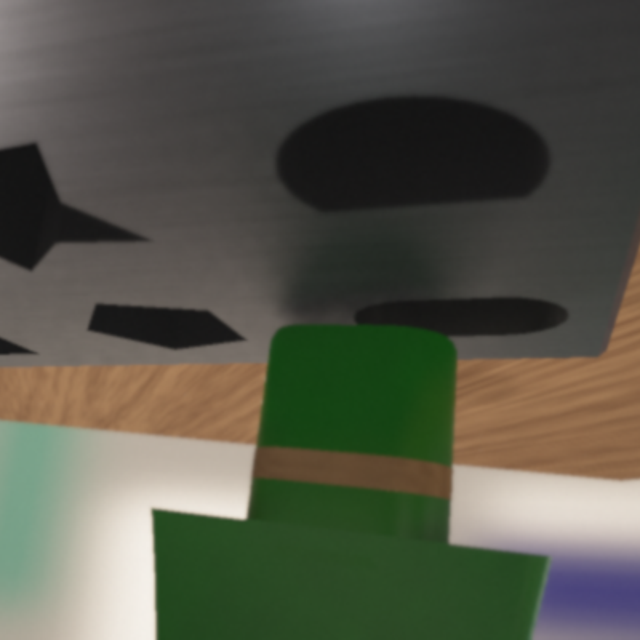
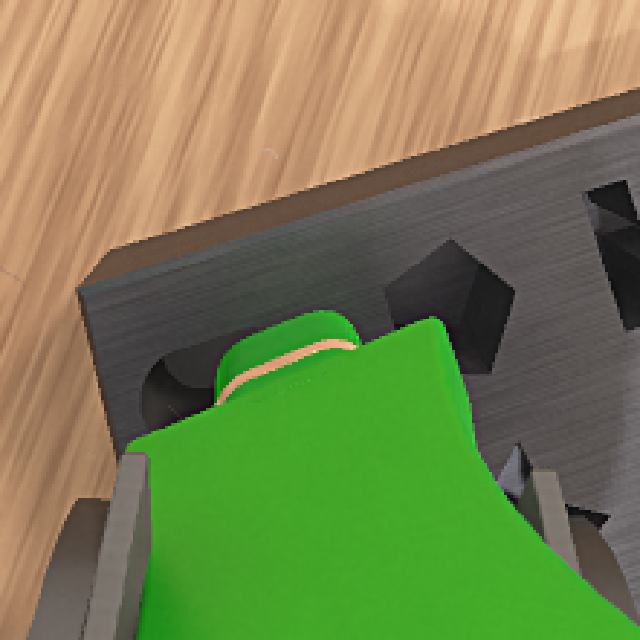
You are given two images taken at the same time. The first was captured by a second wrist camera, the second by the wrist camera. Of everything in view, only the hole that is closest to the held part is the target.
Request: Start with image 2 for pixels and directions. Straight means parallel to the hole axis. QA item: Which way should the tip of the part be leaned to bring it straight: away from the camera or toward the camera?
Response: The tip should be leaned 2° toward the camera.
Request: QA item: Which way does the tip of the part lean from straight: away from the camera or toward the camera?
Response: The tip leans 2° away from the camera.
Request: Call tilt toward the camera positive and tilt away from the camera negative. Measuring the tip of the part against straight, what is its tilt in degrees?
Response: -2°
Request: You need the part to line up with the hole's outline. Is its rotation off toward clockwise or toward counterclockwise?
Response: It's off toward counterclockwise.
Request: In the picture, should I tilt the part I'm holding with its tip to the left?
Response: No
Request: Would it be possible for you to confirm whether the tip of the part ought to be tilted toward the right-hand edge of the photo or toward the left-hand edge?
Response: It ought to be tilted toward the right-hand edge.
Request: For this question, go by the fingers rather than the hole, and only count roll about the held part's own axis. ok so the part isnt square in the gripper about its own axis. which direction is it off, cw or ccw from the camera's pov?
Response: ccw
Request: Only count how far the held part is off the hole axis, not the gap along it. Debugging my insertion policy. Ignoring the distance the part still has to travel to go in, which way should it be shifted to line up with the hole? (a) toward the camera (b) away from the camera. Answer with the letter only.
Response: b
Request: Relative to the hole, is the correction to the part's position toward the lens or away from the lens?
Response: Away from the lens
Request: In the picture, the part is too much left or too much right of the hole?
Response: Too much right
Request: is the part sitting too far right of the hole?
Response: yes
